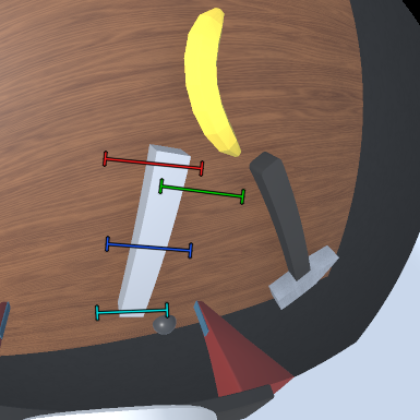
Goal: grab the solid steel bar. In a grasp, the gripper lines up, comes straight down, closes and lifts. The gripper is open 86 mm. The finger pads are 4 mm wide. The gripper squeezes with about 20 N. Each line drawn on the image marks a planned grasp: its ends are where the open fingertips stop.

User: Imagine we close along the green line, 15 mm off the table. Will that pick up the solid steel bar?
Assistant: No
